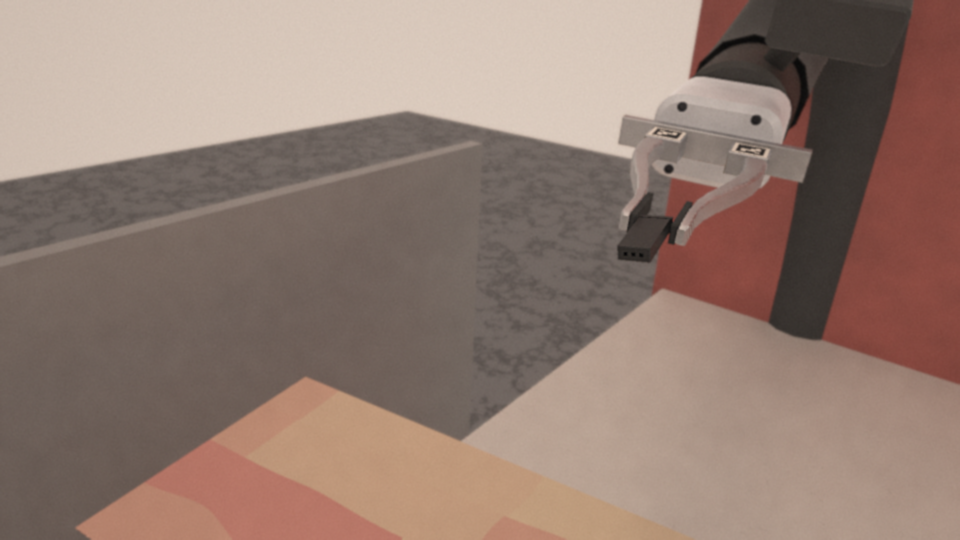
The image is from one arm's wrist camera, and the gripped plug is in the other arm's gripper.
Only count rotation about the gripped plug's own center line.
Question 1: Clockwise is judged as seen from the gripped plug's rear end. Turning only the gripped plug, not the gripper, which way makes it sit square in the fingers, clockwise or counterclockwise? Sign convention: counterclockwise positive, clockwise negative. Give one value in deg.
11

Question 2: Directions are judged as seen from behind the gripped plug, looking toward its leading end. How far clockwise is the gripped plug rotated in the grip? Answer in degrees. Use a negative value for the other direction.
11

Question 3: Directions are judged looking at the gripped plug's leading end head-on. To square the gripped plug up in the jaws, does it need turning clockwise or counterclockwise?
clockwise
